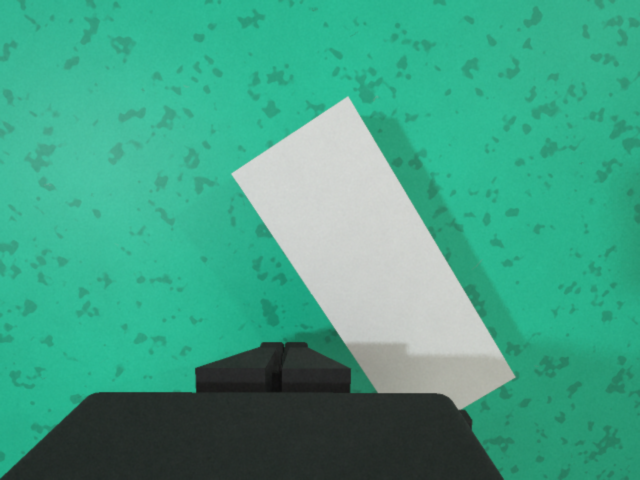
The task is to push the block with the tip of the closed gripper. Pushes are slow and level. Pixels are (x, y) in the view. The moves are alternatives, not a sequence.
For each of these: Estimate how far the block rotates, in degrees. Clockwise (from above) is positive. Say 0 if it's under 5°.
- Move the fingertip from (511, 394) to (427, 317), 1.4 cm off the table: 0
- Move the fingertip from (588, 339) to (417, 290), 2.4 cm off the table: 23
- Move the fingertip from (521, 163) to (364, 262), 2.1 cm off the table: -18
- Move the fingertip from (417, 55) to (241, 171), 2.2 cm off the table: -38
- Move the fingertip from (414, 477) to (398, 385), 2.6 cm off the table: 0
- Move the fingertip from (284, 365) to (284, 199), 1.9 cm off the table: 18
